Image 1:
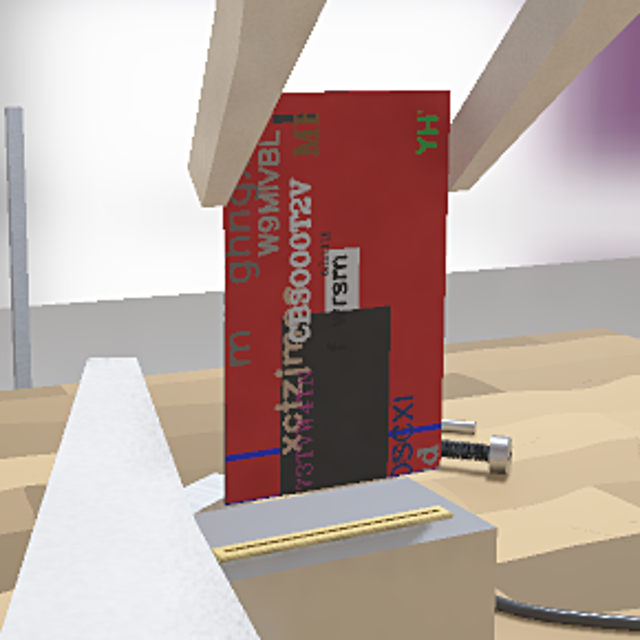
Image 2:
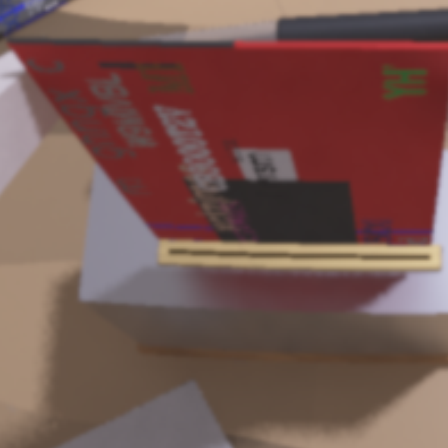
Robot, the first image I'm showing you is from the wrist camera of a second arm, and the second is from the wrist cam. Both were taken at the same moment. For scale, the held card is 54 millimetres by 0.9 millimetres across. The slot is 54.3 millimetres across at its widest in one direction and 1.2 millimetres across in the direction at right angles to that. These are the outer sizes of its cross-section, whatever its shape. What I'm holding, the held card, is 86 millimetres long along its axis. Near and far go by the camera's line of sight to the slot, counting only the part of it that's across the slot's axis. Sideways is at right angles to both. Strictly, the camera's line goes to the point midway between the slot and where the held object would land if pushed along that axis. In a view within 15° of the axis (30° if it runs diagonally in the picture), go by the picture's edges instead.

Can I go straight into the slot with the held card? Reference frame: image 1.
Yes. It's lined up and straight, so push it straight in.
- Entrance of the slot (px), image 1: (335, 530)
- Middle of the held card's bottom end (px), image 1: (336, 486)
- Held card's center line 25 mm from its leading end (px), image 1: (338, 375)
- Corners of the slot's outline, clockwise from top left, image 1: (227, 549), (433, 510), (436, 512), (230, 551)
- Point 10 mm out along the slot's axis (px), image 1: (336, 486)
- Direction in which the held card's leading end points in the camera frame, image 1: [0.01, 0.99, 0.15]
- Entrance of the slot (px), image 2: (297, 255)
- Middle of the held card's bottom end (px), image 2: (293, 242)
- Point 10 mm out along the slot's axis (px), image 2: (292, 242)
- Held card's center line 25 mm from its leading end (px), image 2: (279, 204)
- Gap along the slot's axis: 10 mm
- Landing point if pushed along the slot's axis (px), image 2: (298, 255)
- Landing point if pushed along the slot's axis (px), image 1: (336, 530)
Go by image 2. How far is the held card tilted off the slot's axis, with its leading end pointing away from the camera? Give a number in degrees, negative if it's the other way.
0
